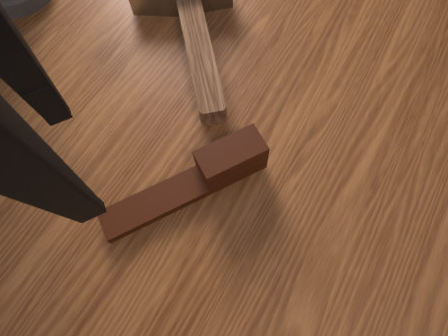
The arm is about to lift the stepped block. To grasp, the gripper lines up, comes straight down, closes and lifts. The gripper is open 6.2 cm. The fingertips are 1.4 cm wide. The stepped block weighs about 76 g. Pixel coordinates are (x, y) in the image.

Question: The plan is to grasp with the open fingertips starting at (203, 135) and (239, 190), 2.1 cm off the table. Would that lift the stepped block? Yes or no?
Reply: Yes
